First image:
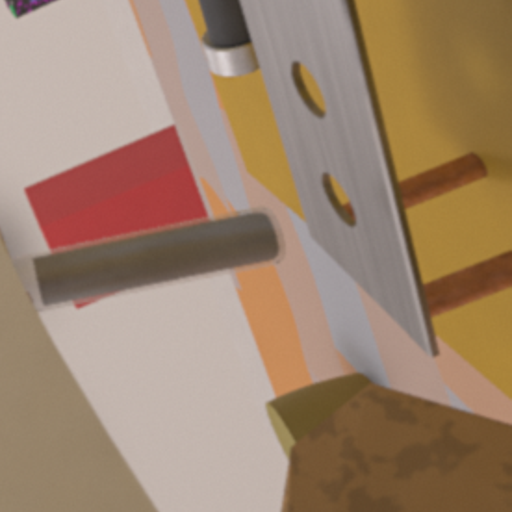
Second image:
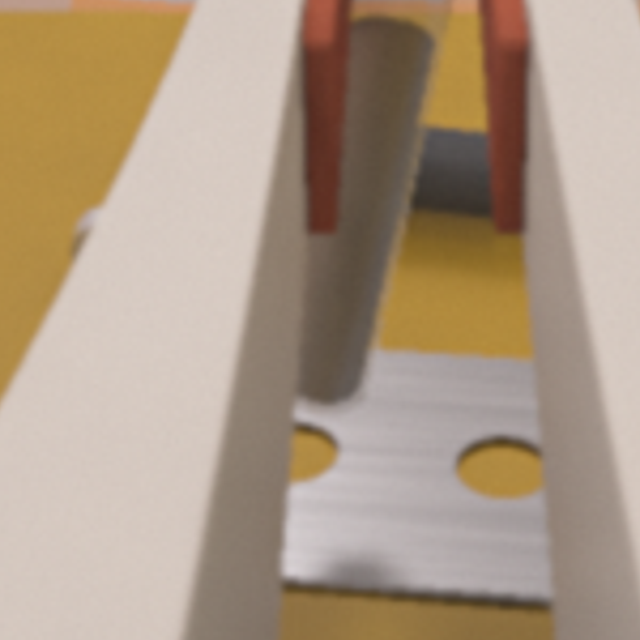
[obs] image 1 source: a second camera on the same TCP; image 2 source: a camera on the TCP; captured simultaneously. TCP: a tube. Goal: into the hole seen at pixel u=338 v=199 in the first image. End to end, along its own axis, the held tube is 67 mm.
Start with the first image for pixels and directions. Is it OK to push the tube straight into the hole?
No. Tilt the tube's back end 10° toward the bottom of the picture and 4° away from the viewer, pivoting on its tip. Shift the tube 1.2 mm toward the top of the picture and 8.4 mm away from the viewer. Then guide it straight in.
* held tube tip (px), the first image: [274, 233]
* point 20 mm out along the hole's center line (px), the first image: [223, 246]
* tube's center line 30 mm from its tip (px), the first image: [85, 272]
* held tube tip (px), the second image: [318, 389]
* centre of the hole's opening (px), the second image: [291, 451]
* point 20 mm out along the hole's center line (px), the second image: [286, 285]
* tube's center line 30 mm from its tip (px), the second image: [376, 112]
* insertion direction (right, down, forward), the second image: [0.00, 0.92, 0.38]
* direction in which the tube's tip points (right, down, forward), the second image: [-0.19, 0.92, 0.34]
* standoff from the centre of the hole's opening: 13.6 mm
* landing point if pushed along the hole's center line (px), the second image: [321, 502]
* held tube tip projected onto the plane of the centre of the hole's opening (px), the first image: [357, 200]
